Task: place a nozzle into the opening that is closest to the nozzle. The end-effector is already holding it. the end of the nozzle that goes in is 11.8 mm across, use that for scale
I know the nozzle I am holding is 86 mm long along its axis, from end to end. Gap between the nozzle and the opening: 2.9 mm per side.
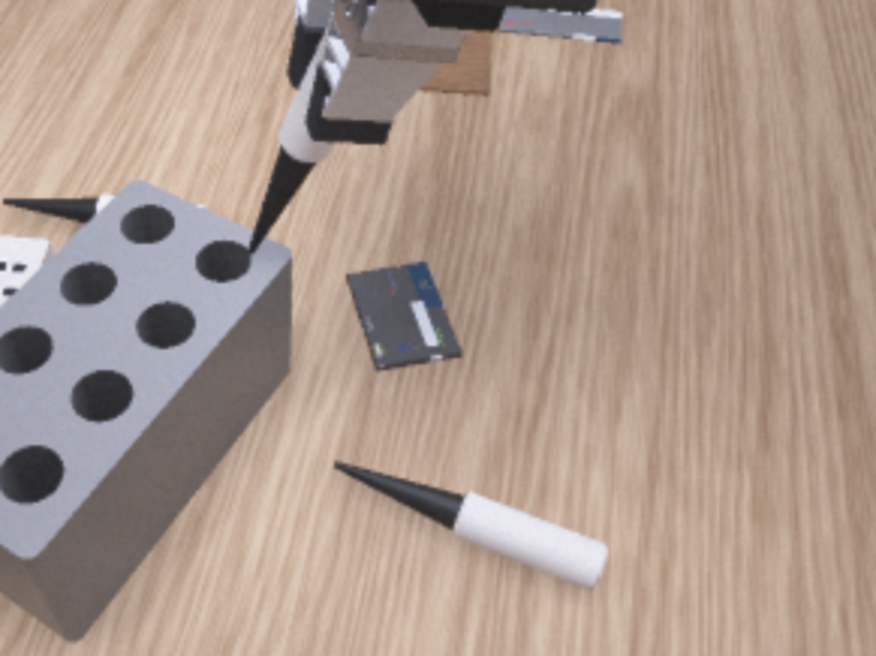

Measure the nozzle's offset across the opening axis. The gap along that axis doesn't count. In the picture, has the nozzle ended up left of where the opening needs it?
No
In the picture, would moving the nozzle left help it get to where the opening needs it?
Yes
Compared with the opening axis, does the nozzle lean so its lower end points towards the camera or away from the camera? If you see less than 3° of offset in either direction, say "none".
none
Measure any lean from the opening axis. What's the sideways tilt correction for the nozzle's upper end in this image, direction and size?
Left, 21°
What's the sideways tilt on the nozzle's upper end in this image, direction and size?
Right, 21°
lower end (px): (251,251)
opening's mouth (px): (223,260)
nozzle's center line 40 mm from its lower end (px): (299,152)
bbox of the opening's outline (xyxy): [195, 240, 251, 282]
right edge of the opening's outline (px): (251,258)
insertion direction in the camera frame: [0.05, 0.59, 0.81]
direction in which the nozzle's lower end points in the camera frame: [-0.31, 0.59, 0.74]
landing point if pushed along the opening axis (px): (251,257)
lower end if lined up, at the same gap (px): (222,255)
